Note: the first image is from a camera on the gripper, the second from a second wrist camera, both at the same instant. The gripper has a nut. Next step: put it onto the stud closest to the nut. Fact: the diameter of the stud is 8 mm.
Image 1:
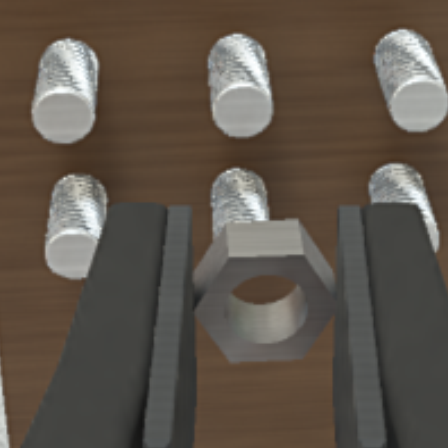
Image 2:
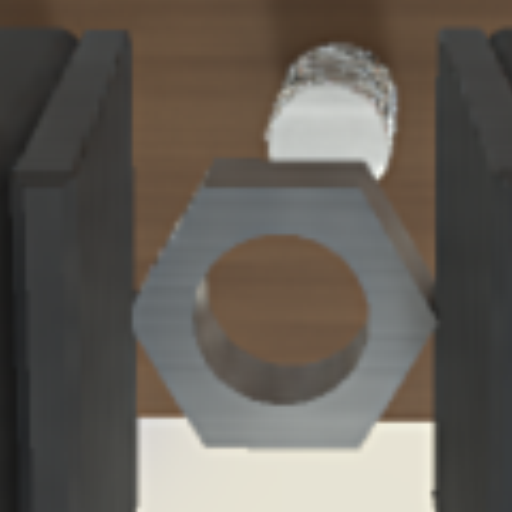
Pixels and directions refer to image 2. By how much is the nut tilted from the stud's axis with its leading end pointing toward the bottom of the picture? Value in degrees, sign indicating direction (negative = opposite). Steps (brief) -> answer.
Leading end at [290, 284]
10 mm back along its center line: [276, 338]
If it were straight, that would be at [276, 338]
The difference has a component of 0.0 px toward the bottom of the picture
At about 20.92 px/mm, that's 0.0 / 20.92 = 0.0 mm
Its tail end leans asin(0.0 / 10) = 0° that way
=> 0
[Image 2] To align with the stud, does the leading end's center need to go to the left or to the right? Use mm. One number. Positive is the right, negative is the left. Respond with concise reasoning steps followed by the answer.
Leading end at [290, 284], stud at [328, 143]
Gap along the axis ≈ 35.9 mm
Pushed straight on, it lands at [327, 141]
Its miss has a component of 1.5 px to the left
Scale that way ≈ 15.88 px/mm
Offset = 1.5 / 15.88 = 0.1 mm
=> 0.1
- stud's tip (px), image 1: [242, 111]
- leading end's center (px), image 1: [262, 271]
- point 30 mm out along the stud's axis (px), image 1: [257, 240]
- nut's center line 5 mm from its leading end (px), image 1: [265, 299]
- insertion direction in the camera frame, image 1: [-0.07, -0.49, 0.87]
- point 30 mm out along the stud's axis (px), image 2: [299, 258]
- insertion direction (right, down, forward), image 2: [0.06, -0.25, 0.97]
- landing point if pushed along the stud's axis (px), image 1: [243, 112]
